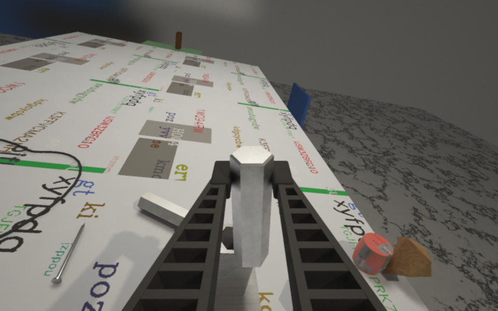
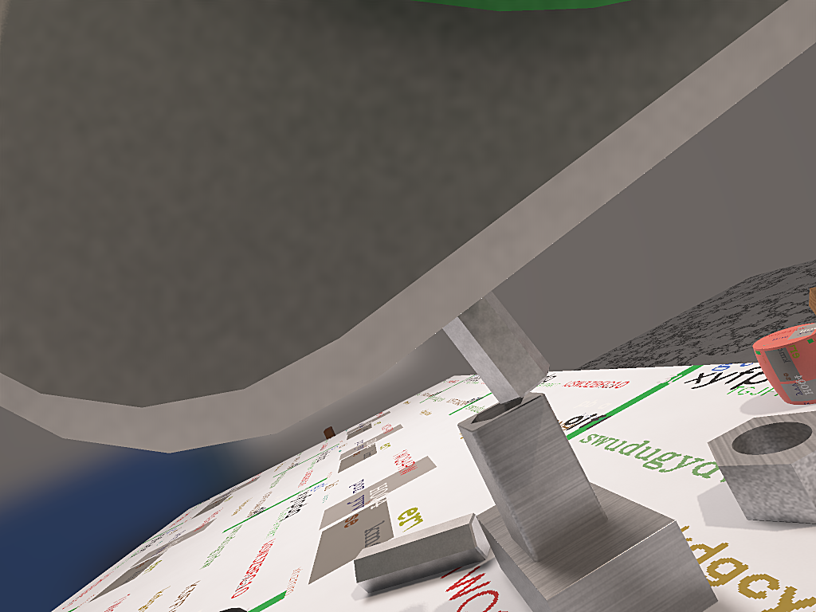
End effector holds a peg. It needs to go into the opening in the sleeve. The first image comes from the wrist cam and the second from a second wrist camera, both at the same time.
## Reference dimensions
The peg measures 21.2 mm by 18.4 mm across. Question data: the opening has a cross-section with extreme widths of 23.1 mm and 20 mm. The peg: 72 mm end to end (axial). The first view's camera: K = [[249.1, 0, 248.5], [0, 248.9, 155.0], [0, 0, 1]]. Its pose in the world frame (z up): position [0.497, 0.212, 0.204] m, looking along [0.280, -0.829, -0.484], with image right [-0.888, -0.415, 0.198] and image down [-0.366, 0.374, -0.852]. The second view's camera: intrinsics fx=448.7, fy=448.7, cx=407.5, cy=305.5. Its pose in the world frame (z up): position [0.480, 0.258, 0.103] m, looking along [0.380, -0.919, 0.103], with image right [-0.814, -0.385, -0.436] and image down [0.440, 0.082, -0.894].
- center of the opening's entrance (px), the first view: x=234, y=237
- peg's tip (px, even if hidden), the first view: x=251, y=254
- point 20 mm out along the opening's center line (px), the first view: x=240, y=216
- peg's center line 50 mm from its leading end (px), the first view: x=251, y=190
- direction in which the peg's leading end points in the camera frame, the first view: [0.00, 0.87, 0.50]
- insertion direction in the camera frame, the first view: [-0.20, 0.85, 0.48]
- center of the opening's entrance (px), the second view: x=497, y=409
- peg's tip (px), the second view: x=527, y=386
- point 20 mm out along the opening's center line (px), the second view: x=473, y=360
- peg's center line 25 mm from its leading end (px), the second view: x=480, y=327
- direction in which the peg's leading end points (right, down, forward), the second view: [0.61, 0.79, -0.09]
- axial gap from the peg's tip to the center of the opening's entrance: 5.5 mm
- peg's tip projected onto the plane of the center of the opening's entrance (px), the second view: x=534, y=401
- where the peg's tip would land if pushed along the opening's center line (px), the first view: x=249, y=260
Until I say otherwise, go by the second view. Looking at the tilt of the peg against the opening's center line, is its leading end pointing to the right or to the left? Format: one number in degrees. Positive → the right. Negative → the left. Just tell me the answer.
+11
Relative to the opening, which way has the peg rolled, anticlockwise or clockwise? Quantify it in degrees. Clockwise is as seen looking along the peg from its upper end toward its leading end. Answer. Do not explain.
clockwise, 7°
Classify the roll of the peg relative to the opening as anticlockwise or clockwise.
clockwise
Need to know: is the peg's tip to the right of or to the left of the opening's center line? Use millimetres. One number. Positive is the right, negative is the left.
+12.7
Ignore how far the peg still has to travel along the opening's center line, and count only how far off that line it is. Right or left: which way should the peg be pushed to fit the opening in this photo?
It should be pushed to the left.
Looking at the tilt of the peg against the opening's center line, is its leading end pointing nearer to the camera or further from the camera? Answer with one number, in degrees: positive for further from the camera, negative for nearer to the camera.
+2
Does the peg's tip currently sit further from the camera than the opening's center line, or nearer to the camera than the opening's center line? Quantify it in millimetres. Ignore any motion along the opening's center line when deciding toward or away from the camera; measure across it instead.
nearer, 14.7 mm
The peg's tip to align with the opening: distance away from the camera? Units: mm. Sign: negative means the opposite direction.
+14.7
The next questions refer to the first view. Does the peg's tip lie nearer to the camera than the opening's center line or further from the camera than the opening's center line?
nearer
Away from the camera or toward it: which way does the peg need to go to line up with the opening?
away
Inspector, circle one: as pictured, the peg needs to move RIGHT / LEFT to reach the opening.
Left
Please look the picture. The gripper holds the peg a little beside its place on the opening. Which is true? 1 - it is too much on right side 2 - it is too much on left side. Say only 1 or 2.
1
